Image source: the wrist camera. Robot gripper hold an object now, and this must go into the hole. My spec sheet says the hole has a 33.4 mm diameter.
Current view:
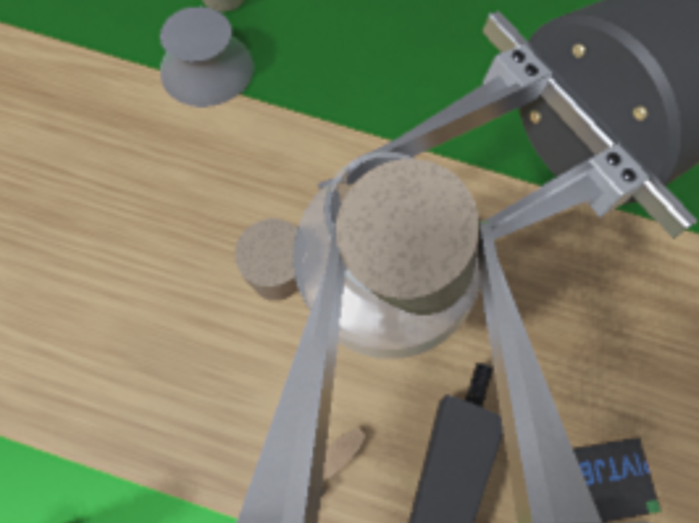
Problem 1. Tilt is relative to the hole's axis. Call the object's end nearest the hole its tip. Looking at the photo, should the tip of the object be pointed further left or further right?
It should be pointed further left.

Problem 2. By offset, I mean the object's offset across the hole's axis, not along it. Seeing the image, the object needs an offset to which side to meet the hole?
The left

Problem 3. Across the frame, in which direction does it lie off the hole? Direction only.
right

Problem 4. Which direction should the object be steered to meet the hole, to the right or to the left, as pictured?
It should be steered to the left.

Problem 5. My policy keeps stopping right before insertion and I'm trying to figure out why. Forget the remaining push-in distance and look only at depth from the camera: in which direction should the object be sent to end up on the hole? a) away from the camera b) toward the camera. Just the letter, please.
a

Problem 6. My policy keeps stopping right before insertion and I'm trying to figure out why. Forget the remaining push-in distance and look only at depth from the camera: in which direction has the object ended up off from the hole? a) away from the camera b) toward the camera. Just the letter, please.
b
